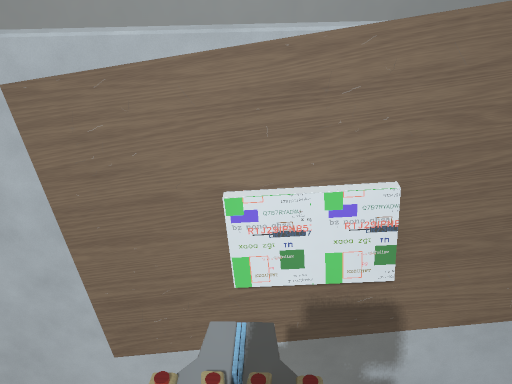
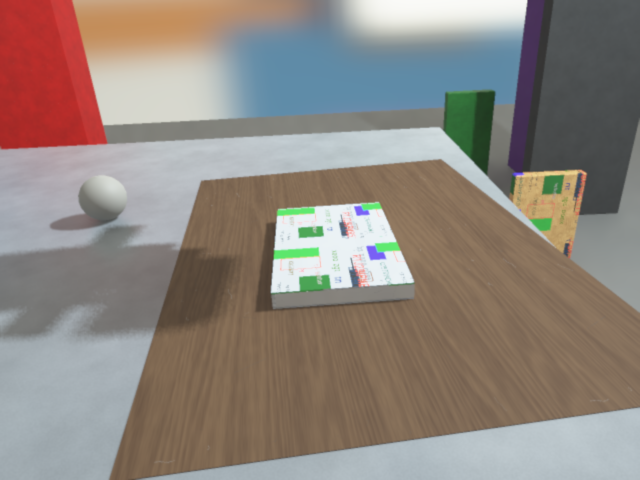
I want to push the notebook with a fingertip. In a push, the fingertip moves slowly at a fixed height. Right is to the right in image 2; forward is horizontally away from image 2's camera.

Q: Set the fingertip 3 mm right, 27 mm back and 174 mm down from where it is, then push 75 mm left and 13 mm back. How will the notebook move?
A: It slides along with almost no turn.
